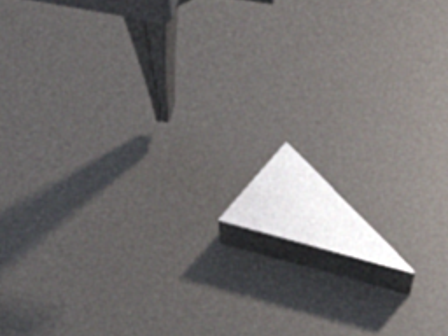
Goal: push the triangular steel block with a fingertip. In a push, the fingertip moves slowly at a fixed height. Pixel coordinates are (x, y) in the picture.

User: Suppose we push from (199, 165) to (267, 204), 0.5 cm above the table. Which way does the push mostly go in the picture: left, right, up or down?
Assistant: right

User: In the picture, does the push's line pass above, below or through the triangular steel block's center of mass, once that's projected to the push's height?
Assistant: Through it

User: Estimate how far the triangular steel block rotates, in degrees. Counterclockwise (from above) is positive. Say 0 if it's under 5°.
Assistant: 0
